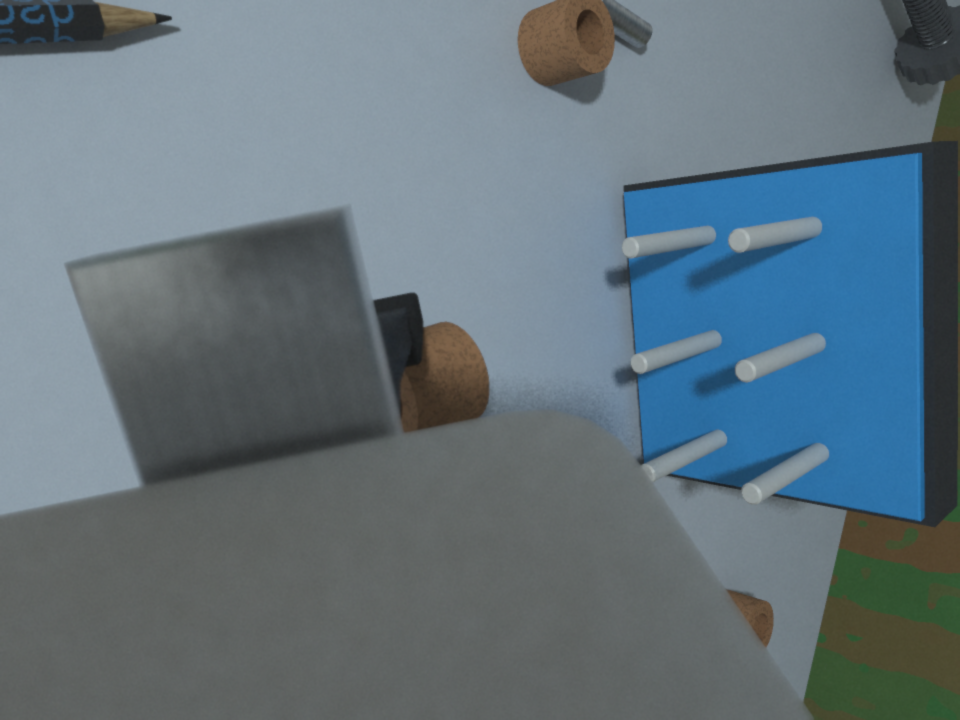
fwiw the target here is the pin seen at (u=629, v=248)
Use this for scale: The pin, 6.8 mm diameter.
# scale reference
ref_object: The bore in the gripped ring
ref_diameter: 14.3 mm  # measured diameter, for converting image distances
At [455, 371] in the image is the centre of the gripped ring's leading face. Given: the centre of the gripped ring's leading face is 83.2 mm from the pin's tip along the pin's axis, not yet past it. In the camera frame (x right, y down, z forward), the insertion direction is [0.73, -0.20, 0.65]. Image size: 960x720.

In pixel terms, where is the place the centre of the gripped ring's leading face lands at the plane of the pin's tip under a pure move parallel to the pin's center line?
[652, 318]

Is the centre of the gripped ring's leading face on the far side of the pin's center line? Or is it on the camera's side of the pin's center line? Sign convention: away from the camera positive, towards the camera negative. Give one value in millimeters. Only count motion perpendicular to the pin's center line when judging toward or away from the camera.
-3

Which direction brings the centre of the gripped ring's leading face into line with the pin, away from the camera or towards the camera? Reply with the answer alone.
away

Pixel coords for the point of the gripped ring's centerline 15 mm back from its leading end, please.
[407, 389]

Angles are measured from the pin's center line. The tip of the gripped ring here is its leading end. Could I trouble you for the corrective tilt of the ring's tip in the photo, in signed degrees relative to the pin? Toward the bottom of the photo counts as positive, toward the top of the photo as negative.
+4°

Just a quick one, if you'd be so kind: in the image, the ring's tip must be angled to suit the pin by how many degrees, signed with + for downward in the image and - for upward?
+4°

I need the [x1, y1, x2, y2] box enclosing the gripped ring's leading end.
[424, 321, 490, 421]

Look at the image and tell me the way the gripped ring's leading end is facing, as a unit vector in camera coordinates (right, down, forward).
[0.75, -0.27, 0.60]

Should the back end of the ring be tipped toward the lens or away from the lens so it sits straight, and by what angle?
Toward the lens, 3°

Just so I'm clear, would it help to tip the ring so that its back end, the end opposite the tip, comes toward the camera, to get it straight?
Yes
